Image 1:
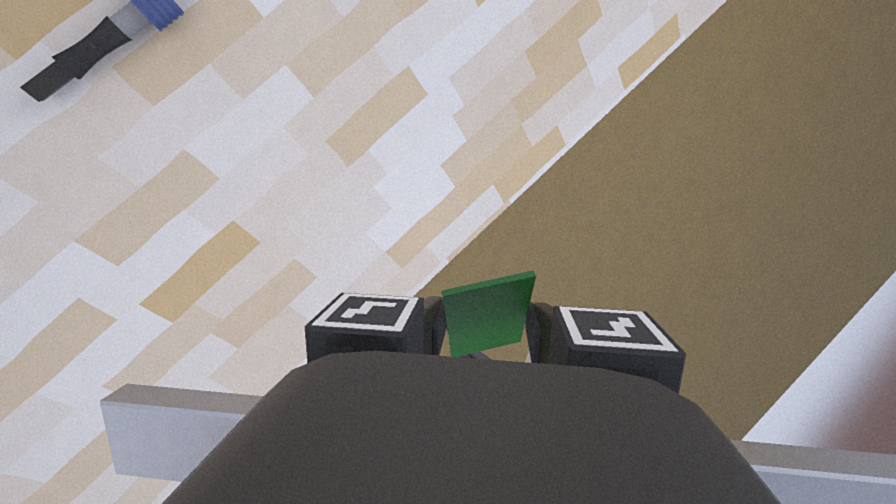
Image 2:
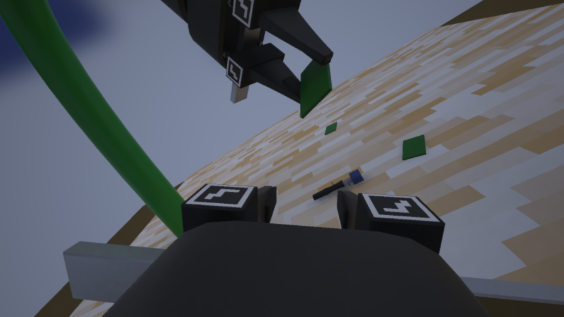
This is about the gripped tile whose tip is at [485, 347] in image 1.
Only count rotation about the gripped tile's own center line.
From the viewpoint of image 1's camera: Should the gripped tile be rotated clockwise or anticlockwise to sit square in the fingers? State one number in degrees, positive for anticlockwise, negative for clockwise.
-18
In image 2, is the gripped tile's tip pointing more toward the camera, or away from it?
Toward
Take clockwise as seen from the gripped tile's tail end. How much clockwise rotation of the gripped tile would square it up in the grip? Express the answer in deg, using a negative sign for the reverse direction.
+18
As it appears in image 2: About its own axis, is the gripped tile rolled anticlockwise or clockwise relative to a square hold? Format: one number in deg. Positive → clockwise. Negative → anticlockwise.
+18
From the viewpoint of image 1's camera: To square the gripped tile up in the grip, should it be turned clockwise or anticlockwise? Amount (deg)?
Clockwise, 18°
